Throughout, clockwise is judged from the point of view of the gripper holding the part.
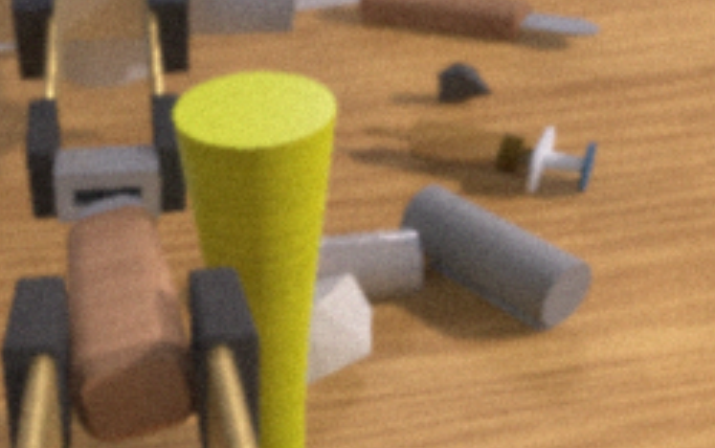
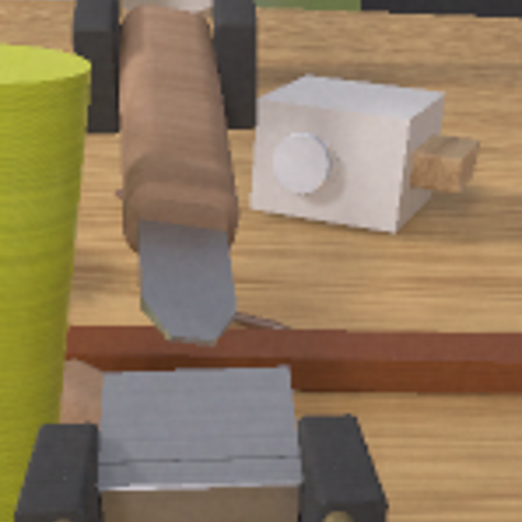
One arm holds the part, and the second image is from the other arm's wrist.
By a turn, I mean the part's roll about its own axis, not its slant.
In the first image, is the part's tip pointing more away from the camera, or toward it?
away

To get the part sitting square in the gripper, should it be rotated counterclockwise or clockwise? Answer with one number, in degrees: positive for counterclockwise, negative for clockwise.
-13
